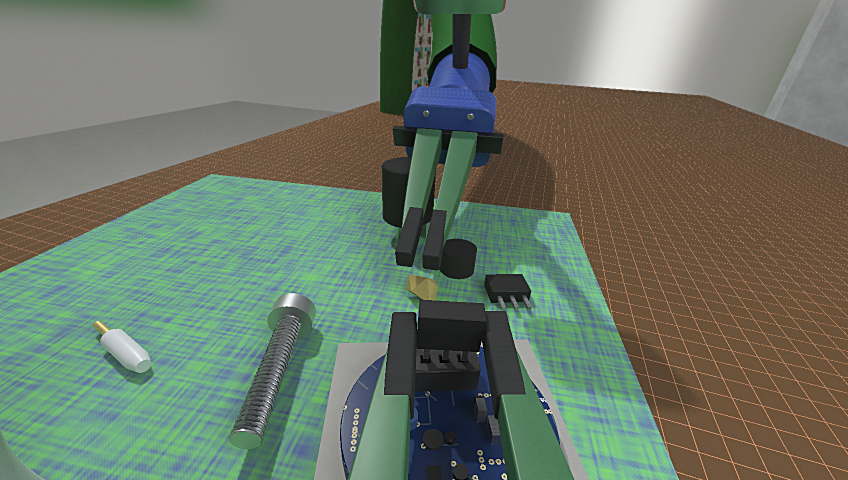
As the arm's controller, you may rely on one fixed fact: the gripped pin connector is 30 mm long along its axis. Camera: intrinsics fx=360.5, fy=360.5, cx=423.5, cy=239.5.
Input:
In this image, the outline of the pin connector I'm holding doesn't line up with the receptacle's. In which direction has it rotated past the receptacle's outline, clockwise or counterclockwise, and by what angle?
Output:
Clockwise, 5°.
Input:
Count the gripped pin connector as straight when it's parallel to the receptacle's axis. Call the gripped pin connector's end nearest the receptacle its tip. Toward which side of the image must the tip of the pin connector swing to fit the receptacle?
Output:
Right
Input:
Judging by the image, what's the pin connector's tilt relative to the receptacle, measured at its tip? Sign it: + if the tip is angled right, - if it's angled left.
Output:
-2°
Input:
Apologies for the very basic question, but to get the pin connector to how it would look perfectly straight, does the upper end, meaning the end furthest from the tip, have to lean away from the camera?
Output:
Yes
